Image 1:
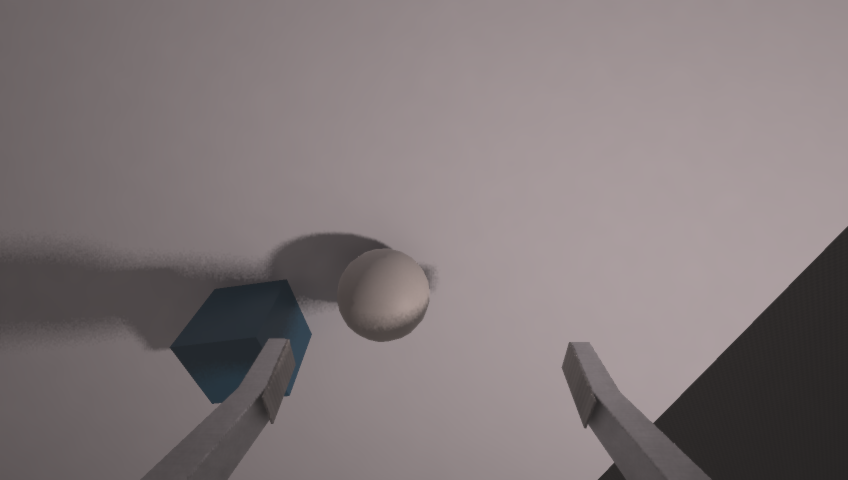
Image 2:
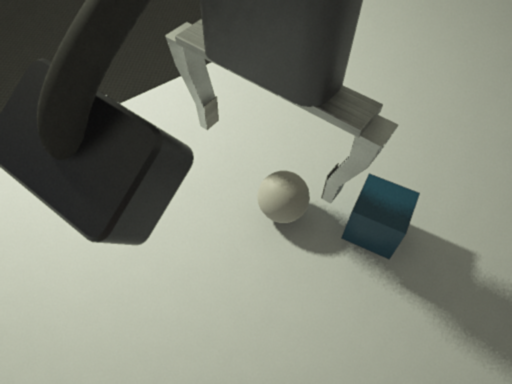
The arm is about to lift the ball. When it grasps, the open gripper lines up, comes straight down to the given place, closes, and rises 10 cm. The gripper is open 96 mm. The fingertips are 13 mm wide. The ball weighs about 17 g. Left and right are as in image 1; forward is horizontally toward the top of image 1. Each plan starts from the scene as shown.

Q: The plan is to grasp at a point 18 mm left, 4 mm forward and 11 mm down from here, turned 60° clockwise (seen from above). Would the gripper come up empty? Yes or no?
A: Yes

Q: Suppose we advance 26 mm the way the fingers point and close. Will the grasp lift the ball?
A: Yes.

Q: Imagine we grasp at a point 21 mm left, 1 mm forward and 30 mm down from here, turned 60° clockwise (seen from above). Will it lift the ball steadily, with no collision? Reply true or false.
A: true

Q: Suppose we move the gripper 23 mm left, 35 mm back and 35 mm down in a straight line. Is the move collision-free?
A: No

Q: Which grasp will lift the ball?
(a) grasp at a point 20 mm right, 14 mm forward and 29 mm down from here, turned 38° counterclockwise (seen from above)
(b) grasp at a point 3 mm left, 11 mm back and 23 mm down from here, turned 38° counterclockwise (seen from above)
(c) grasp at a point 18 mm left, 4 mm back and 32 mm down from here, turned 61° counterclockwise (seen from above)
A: (c)

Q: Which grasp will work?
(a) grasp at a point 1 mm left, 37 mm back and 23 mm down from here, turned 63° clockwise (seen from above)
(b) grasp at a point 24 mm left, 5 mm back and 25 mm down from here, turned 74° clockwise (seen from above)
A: (b)
